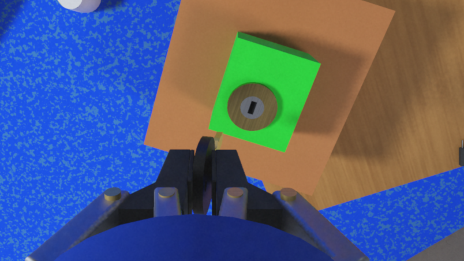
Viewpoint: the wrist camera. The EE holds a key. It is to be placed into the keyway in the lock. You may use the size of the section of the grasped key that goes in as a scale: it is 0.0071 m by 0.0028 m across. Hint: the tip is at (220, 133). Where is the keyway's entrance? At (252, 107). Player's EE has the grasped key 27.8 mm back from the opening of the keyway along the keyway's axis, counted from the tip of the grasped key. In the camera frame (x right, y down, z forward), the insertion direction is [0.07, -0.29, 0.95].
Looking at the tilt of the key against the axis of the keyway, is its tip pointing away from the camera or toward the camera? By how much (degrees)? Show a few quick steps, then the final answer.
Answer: Tip at (220, 133)
50 mm back along its center line: (200, 185)
If it were straight, that would be at (212, 189)
The difference has a component of 3.0 px toward the camera
At about 2.54 px/mm, that's 3.0 / 2.54 = 1.2 mm
Its tail end leans asin(1.2 / 50) = 1° that way, so its tip points away from the camera
Answer: away, 1°

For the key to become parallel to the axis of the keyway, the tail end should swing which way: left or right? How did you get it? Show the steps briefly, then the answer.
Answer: Tip at (220, 133)
50 mm back along its center line: (200, 185)
If it were straight, that would be at (212, 189)
The difference has a component of 12.4 px left
At about 2.87 px/mm, that's 12.4 / 2.87 = 4.3 mm
Its tail end leans asin(4.3 / 50) = 5° that way, so its tip points right
Answer: right

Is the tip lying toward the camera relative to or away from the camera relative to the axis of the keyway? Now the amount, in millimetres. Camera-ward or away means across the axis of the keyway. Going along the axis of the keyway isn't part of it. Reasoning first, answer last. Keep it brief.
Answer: Tip at (220, 133), keyway at (252, 107)
Gap along the axis ≈ 27.8 mm
Pushed straight in, it lands at (222, 114)
Its miss has a component of 7.4 px away from the camera
Scale that way ≈ 1.69 px/mm
Offset = 7.4 / 1.69 = 4.4 mm
Answer: away, 4.4 mm

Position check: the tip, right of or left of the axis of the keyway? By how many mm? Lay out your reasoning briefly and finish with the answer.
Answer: Tip at (220, 133), keyway at (252, 107)
Gap along the axis ≈ 27.8 mm
Pushed straight in, it lands at (222, 114)
Its miss has a component of 29.4 px left
Scale that way ≈ 1.79 px/mm
Offset = 29.4 / 1.79 = 16.4 mm
Answer: left, 16.4 mm

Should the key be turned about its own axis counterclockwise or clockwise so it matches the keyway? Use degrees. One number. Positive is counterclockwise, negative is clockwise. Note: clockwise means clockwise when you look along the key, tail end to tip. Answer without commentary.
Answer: -16

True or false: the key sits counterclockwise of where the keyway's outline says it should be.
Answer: True.
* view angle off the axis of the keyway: 18°
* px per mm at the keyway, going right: 1.8
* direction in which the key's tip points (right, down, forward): [0.15, -0.27, 0.95]
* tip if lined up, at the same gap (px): (254, 126)
